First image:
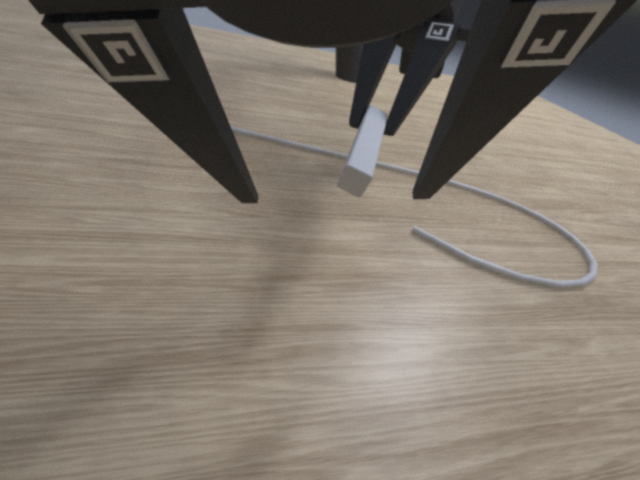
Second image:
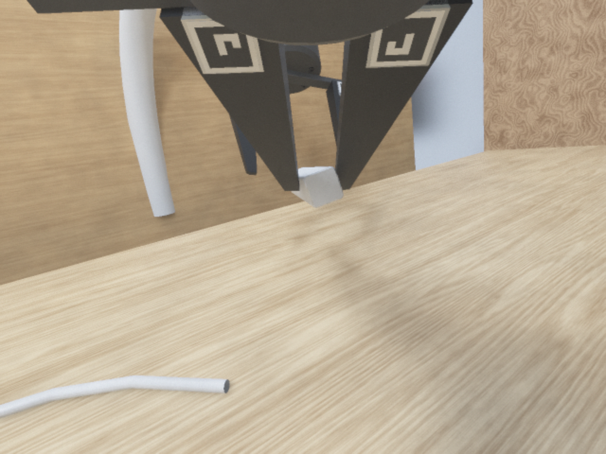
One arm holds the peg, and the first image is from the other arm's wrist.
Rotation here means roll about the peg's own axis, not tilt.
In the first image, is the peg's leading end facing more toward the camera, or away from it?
toward
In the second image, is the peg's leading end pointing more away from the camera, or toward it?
away
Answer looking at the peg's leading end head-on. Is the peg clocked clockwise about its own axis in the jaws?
yes
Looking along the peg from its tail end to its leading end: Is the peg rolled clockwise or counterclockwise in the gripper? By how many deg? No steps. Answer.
counterclockwise, 18.7 deg
